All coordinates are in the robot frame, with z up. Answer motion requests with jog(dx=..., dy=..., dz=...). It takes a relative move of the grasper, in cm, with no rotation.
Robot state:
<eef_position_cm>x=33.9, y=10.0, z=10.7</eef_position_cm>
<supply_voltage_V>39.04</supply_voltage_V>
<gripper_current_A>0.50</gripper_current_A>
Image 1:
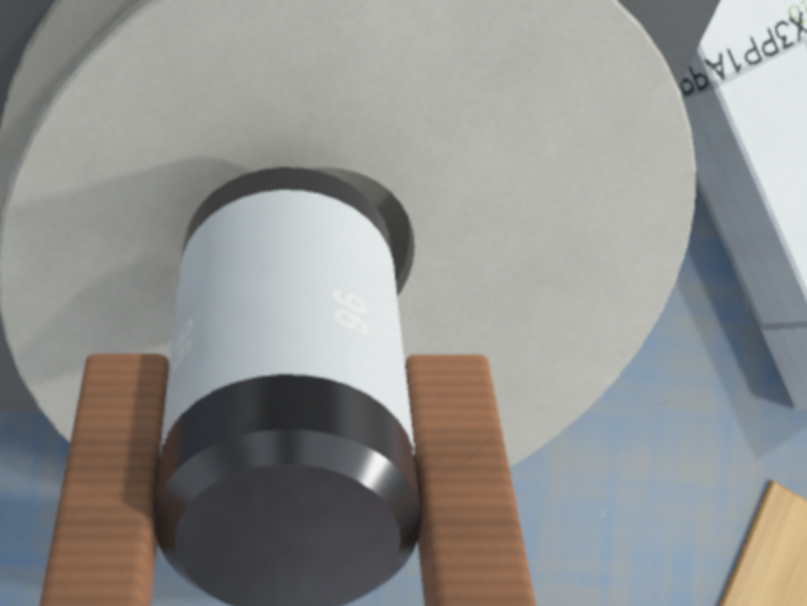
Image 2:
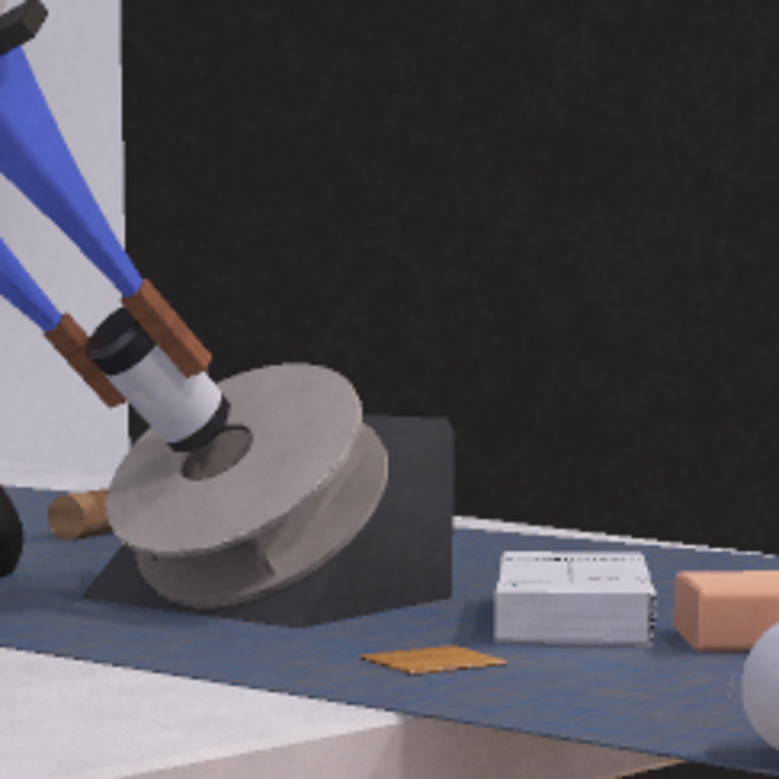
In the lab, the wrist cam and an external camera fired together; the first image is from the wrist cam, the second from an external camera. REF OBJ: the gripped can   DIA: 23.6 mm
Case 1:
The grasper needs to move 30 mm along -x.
jog(dx=-3.0, dy=0.0, dz=0.0)
